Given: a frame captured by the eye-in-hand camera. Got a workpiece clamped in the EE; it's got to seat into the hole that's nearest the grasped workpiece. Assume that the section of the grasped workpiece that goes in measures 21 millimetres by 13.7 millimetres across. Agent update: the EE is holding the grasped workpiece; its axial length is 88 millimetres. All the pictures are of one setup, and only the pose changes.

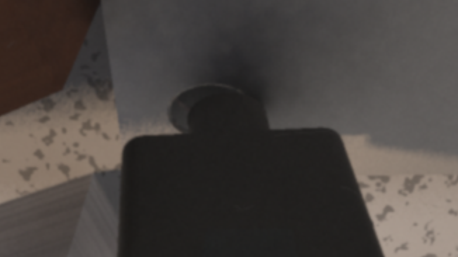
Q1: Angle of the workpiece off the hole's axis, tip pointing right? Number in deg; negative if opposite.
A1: -6
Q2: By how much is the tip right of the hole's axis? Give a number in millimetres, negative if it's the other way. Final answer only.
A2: +4.1
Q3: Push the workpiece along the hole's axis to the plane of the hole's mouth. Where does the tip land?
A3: (227, 113)

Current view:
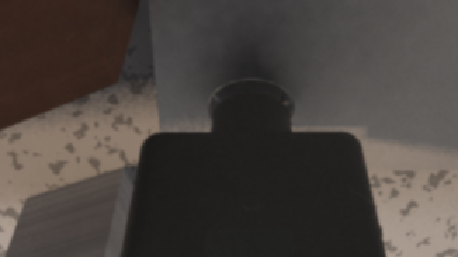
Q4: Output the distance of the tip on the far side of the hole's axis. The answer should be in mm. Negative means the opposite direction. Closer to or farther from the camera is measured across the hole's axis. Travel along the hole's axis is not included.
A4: 0.0
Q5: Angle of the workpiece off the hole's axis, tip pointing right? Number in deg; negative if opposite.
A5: 0
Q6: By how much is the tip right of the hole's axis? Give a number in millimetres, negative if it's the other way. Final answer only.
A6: 0.0
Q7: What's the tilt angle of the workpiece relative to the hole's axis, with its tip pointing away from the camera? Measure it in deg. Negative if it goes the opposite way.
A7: 0
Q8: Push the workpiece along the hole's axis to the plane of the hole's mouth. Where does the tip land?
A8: (251, 107)

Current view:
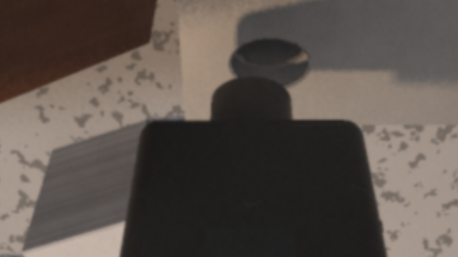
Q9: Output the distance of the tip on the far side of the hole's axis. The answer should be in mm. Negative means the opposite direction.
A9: -2.6
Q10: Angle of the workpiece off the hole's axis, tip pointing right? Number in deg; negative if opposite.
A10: 0
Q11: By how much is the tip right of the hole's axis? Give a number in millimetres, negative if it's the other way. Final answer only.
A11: -5.4
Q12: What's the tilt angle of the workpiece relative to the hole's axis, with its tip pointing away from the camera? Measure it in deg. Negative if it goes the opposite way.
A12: 0
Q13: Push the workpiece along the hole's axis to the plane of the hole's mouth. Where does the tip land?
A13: (250, 56)

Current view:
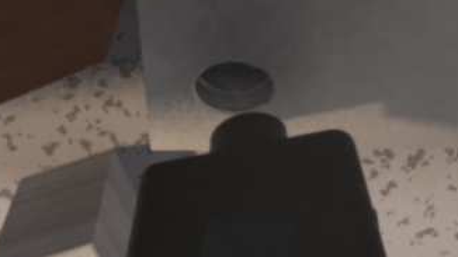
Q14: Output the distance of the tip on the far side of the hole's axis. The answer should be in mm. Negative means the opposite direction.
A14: +4.6
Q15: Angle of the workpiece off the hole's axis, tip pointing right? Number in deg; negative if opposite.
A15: 0
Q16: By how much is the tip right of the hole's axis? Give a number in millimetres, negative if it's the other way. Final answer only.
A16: +3.9
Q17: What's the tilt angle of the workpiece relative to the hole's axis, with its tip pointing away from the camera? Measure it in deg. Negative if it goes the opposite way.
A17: +4
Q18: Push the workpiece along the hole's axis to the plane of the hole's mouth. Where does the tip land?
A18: (247, 103)

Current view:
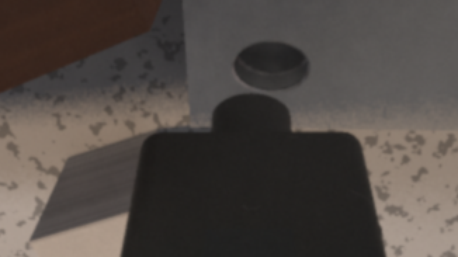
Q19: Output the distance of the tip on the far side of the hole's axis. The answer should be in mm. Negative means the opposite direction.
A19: -0.1
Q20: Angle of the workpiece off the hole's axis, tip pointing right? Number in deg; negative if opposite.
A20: -3
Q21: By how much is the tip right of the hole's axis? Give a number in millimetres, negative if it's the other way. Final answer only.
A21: -4.2
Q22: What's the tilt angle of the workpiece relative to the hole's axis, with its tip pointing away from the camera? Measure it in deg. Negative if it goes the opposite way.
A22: -1
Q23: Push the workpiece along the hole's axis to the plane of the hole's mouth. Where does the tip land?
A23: (256, 65)

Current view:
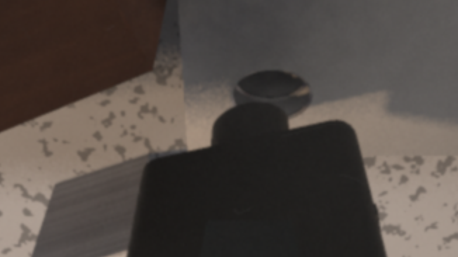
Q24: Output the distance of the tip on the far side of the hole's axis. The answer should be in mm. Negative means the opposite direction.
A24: -1.7
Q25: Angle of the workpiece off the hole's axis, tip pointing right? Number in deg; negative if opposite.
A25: 0
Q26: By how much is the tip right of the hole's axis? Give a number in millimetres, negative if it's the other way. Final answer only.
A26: -6.3
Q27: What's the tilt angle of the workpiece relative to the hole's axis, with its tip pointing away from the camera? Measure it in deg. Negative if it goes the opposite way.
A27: +2
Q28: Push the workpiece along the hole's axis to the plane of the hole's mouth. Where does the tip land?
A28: (249, 91)

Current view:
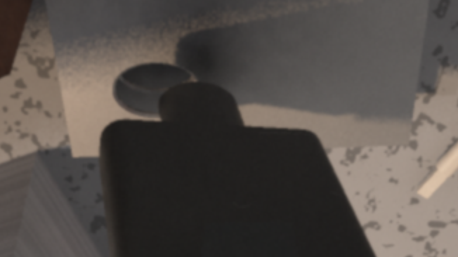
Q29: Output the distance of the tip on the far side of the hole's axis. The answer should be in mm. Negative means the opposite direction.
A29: -1.0
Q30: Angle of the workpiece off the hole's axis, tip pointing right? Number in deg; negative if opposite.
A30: -7
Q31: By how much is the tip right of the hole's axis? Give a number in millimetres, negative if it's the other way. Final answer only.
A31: +10.6
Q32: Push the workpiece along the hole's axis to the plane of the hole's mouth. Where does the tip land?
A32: (196, 88)
